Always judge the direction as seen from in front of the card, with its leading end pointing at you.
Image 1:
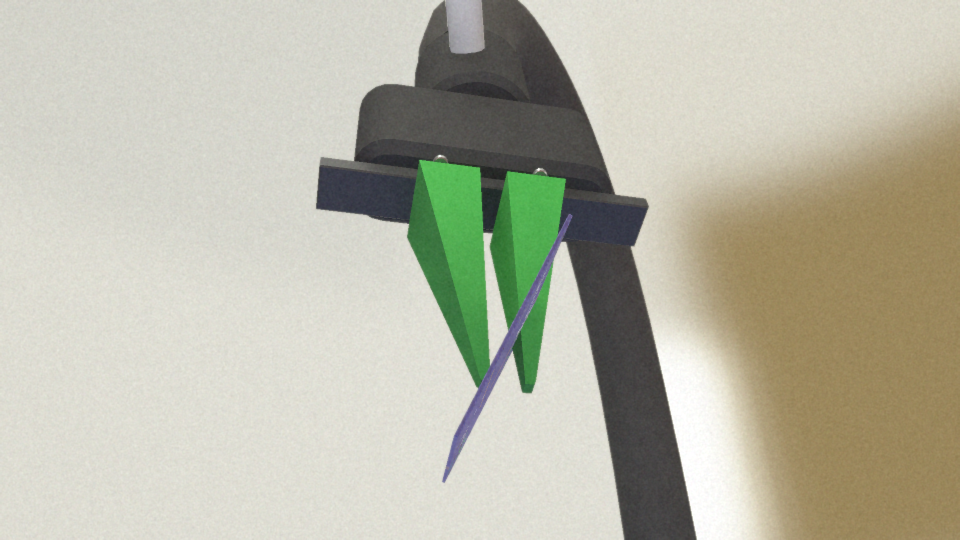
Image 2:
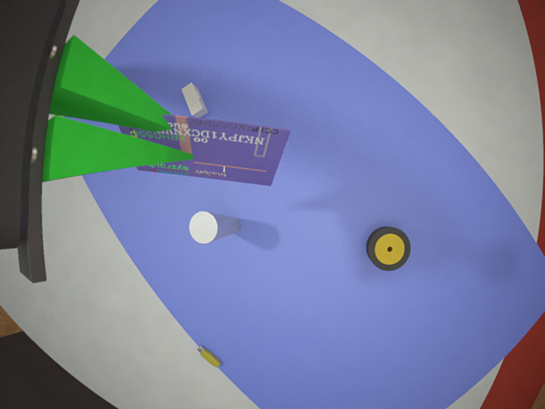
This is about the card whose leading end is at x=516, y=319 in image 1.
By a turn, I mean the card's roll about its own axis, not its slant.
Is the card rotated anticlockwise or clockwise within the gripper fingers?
clockwise
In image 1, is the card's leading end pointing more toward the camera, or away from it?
toward
